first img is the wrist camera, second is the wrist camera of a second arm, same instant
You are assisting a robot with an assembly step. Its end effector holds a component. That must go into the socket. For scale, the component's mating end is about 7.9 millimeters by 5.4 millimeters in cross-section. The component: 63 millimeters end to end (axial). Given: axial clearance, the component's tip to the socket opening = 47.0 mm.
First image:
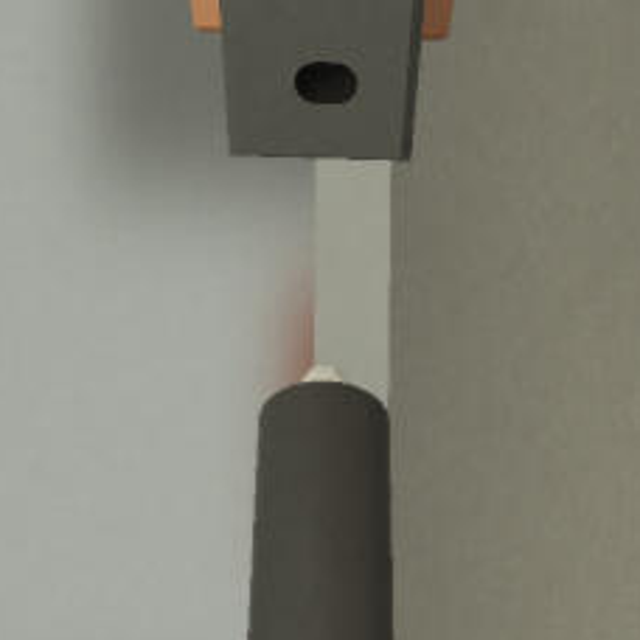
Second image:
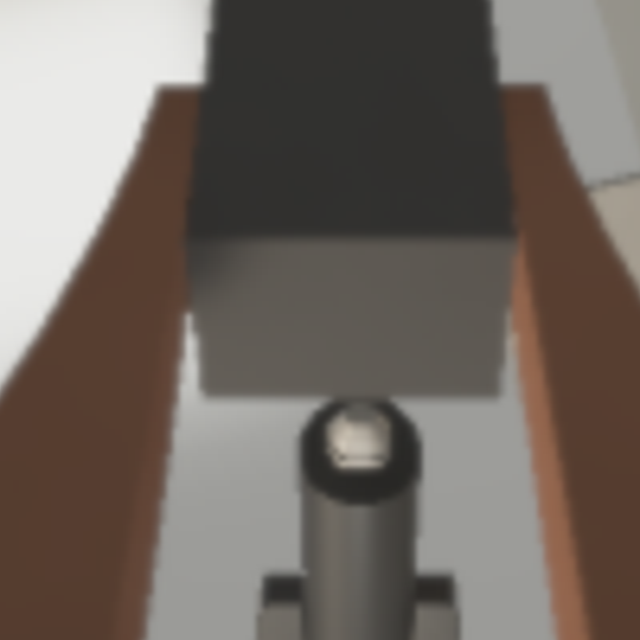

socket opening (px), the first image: (326, 83)
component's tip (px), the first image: (325, 374)
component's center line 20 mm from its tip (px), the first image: (323, 499)
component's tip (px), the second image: (360, 414)
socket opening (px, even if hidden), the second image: (357, 243)
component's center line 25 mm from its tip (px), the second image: (359, 513)
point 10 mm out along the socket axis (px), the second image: (357, 300)
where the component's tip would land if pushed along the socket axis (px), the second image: (361, 178)
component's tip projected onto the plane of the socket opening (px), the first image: (328, 135)
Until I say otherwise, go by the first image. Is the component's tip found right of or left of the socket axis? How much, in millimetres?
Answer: 0.5 mm right
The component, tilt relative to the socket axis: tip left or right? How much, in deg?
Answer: 0°
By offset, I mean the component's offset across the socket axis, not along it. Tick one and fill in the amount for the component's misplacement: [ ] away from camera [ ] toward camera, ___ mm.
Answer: Away from camera, 8.3 mm
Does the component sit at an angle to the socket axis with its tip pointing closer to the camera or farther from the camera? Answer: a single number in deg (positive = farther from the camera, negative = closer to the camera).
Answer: 0
